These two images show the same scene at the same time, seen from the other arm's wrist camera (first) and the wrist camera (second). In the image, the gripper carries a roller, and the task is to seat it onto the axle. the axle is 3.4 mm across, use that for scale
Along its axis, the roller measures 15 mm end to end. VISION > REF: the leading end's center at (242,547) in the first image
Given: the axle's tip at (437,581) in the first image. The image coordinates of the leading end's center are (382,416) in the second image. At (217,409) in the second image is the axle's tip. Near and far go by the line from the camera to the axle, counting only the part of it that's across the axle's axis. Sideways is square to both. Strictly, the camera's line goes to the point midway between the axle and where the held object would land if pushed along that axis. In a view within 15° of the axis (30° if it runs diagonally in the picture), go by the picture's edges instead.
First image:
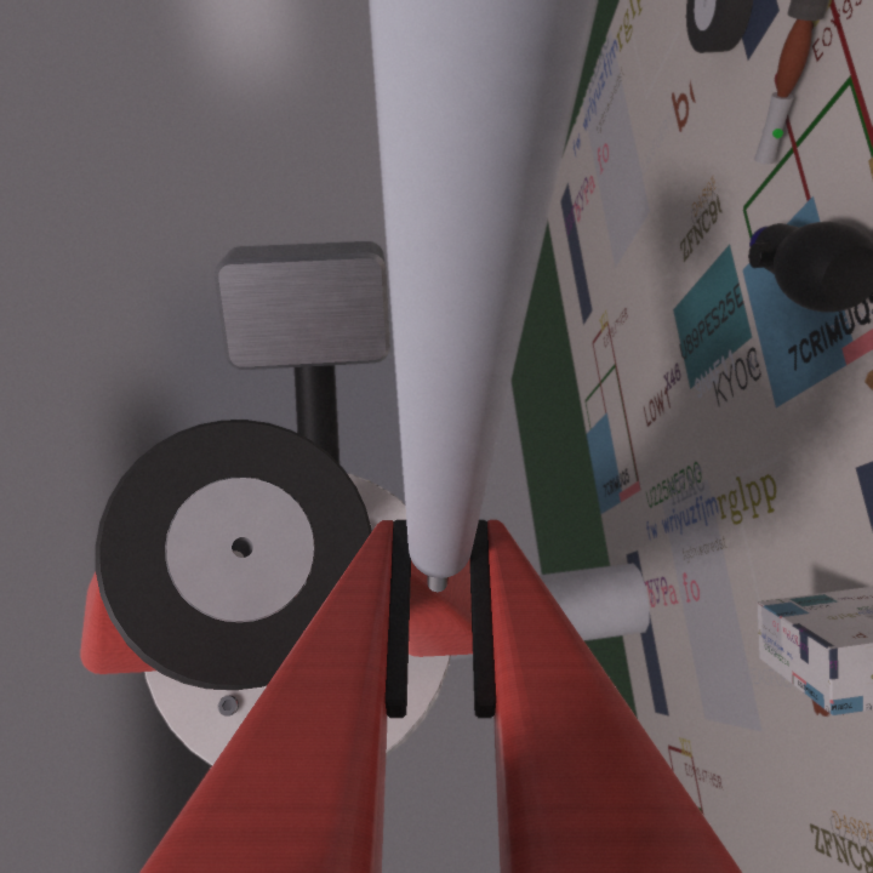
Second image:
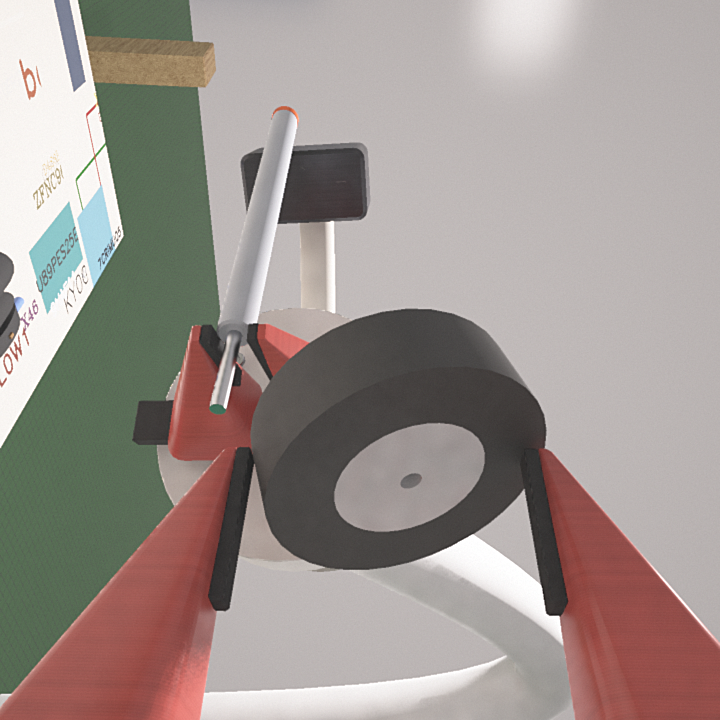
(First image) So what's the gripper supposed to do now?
Tilt the roller's rear end 14° to the right and 12° nearer to the camera, pivoting on its leading end. Move the roller 2.7 cm to the right and 2.2 cm nearer to the camera. Then slide it straight on.
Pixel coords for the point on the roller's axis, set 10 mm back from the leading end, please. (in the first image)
(237,556)
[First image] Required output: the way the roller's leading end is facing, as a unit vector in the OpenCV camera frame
[0.32, -0.29, -0.90]
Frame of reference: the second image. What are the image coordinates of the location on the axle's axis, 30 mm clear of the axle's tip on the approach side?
(185,547)
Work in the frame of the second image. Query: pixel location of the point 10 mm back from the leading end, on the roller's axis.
(400,457)
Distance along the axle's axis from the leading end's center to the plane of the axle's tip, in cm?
0.9 cm
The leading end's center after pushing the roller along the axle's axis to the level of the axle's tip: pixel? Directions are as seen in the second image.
(383,377)
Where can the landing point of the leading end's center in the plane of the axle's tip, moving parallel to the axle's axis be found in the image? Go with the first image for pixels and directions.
(230,532)
